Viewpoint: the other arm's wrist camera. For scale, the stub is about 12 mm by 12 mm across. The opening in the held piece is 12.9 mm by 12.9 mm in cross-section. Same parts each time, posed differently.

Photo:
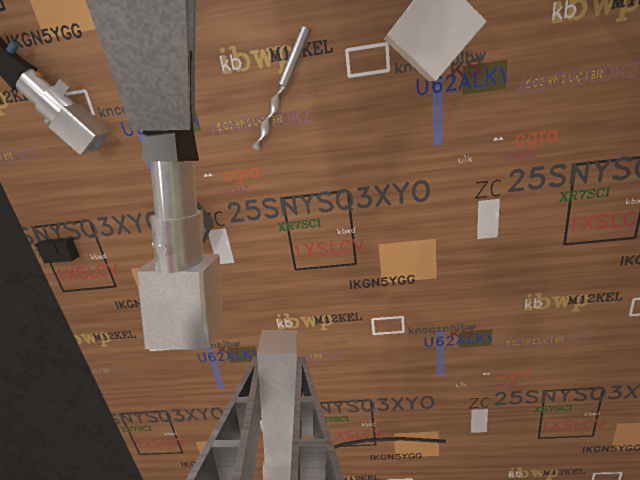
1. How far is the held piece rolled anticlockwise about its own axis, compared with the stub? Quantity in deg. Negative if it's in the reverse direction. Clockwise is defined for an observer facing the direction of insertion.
-0.8
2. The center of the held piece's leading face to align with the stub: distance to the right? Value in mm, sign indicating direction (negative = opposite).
27.9
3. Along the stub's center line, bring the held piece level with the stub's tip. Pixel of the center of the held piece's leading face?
(188, 345)

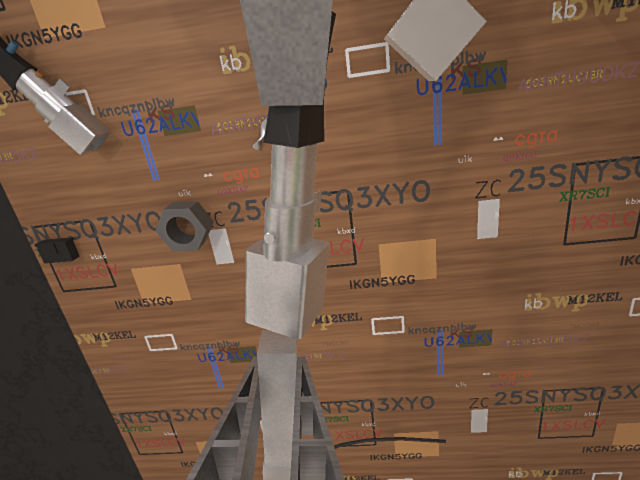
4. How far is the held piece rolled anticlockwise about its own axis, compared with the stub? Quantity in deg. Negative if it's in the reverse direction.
-22.5
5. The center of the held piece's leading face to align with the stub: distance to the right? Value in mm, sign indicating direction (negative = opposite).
-2.6
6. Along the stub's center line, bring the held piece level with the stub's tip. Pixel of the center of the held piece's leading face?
(286, 340)

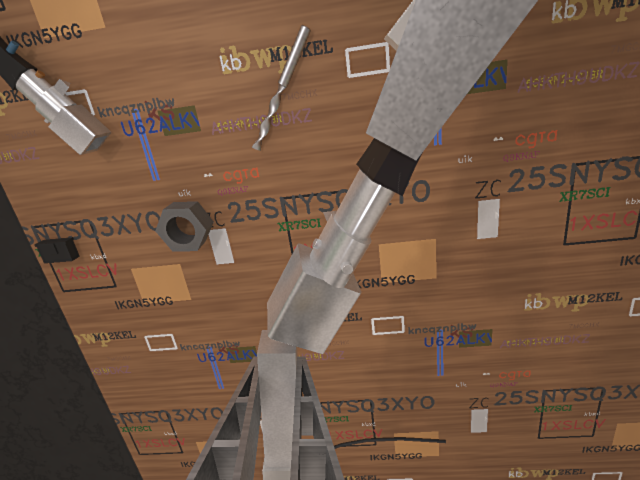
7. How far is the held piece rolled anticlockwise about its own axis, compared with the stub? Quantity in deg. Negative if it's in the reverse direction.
7.6
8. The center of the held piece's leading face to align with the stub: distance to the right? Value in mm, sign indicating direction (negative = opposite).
-5.4
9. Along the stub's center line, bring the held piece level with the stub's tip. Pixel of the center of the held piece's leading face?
(294, 340)

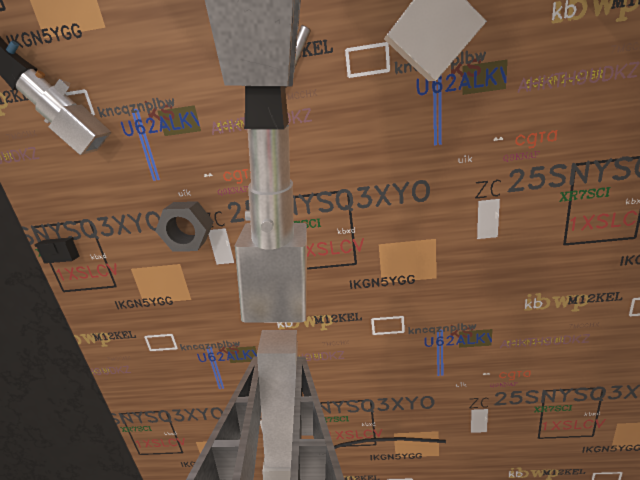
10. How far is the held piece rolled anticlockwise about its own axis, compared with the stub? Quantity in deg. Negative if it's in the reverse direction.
0.0
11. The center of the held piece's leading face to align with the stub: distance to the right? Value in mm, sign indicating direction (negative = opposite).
0.0
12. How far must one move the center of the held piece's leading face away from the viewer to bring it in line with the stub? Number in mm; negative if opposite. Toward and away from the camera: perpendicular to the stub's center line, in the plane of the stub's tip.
0.0
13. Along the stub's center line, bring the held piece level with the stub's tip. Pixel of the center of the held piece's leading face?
(277, 341)

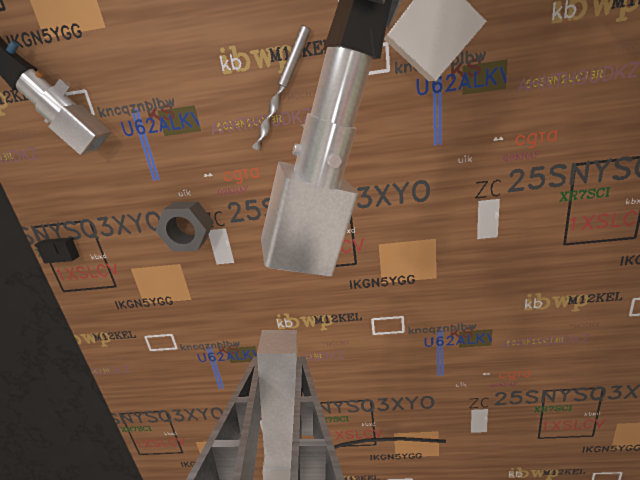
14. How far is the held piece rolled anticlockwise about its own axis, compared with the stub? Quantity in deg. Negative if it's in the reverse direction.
10.8
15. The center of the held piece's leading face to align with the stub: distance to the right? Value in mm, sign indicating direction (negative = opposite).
-6.0
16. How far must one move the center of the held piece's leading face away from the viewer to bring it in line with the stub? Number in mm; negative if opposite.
3.7
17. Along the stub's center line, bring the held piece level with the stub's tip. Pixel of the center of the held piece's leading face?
(296, 347)

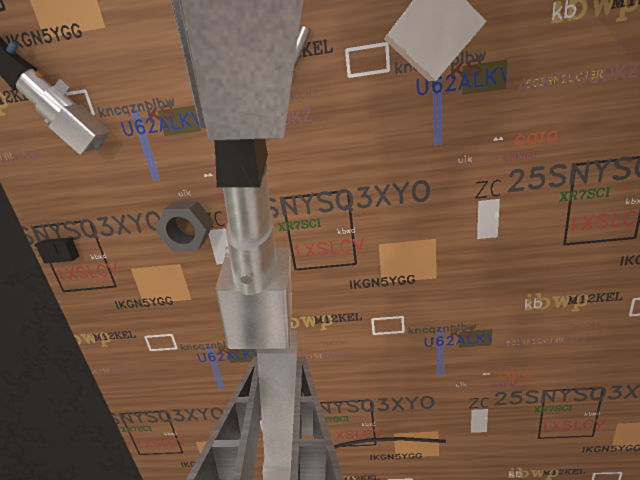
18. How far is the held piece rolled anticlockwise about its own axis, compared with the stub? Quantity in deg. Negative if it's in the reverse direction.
0.5
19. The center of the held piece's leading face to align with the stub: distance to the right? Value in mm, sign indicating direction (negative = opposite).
4.9
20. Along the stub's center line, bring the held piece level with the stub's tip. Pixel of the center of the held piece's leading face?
(262, 341)

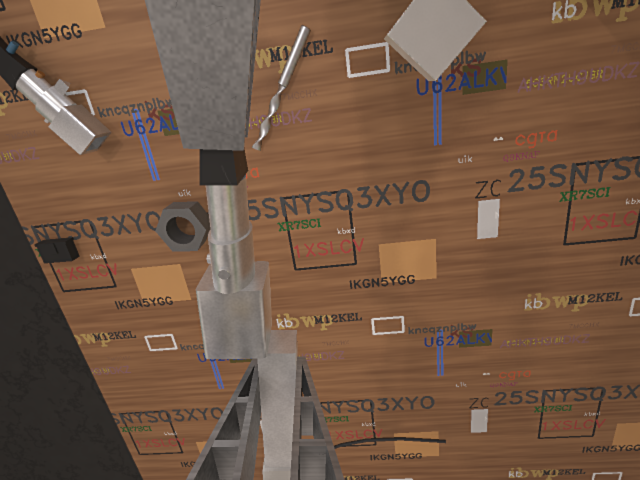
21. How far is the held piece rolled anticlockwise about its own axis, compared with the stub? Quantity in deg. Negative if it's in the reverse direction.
0.6
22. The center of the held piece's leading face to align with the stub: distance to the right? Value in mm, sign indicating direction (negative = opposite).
11.9
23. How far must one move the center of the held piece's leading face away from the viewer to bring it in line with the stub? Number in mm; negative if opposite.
-2.7
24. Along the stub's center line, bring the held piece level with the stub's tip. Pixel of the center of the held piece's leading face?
(240, 340)
